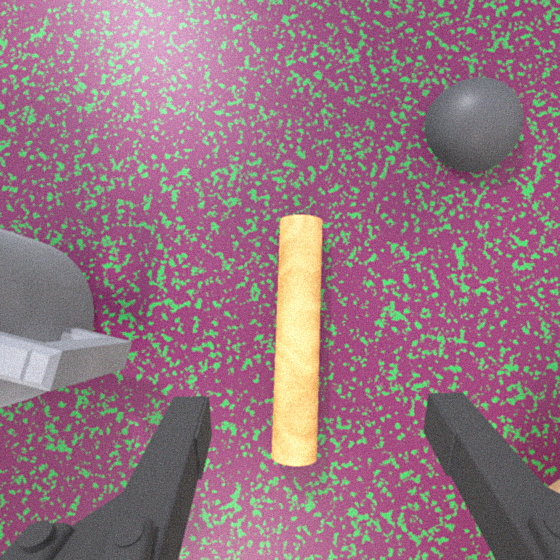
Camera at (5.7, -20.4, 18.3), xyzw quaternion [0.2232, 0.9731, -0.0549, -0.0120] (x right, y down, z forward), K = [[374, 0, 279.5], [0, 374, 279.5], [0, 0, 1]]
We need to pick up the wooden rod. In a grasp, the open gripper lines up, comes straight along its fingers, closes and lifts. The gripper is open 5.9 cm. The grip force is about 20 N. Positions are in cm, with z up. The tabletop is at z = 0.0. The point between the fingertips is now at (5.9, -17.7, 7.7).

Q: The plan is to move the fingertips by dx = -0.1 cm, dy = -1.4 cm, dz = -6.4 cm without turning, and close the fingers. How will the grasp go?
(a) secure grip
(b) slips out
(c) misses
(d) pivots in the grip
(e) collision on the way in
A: a

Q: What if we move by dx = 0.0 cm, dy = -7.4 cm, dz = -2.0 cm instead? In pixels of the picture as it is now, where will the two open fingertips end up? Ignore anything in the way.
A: (132, 202) and (301, 200)

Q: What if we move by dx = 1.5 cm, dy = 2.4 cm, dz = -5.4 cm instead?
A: (227, 453) and (371, 451)

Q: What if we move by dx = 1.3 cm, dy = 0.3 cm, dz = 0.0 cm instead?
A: (170, 446) and (387, 443)
